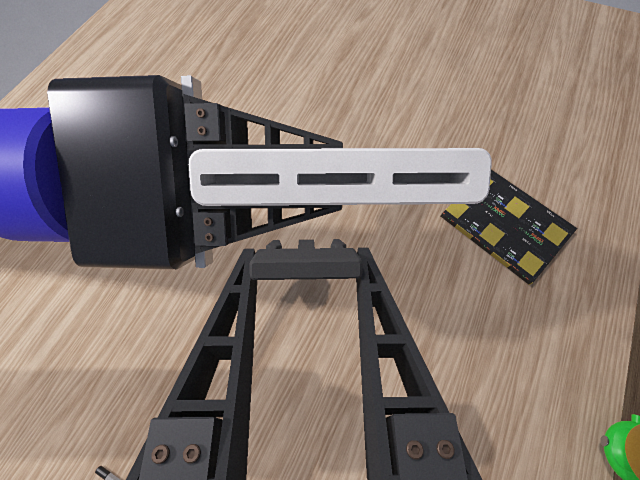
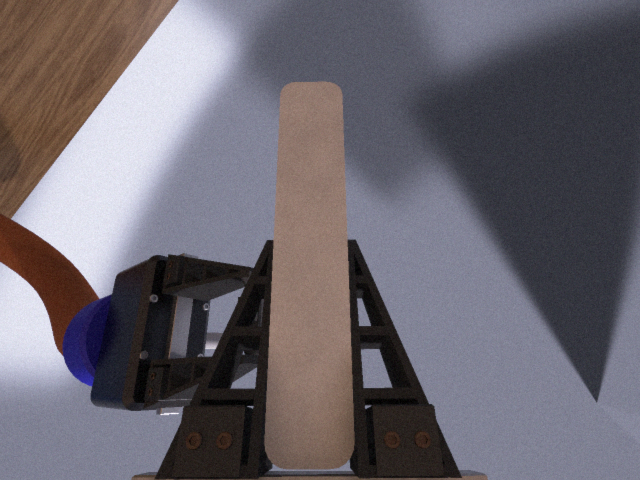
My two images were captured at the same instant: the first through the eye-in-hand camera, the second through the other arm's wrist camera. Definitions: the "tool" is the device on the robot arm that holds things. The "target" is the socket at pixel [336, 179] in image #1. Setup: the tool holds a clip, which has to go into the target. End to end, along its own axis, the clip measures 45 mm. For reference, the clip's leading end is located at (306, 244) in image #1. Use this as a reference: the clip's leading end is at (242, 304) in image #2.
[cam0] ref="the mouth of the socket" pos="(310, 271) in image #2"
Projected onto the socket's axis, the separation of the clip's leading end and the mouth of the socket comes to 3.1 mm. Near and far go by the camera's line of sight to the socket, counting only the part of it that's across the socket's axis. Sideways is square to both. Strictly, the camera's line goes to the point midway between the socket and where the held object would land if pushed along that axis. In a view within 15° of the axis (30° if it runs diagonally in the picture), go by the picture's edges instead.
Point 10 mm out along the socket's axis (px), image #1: (337, 179)
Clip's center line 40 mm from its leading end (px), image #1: (306, 266)
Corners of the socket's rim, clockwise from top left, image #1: (296, 173), (375, 172), (375, 184), (296, 185)
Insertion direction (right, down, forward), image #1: [-0.02, -0.20, 0.98]
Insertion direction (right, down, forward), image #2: [0.00, -0.36, -0.93]
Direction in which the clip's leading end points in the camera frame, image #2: [-0.01, -0.35, -0.94]
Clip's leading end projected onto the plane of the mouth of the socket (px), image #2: (240, 303)
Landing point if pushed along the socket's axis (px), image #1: (306, 242)
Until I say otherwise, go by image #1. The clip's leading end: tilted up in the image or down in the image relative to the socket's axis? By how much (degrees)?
Down, 1°
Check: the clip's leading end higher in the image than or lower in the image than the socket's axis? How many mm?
Lower, 30.0 mm
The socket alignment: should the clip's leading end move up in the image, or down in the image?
Up
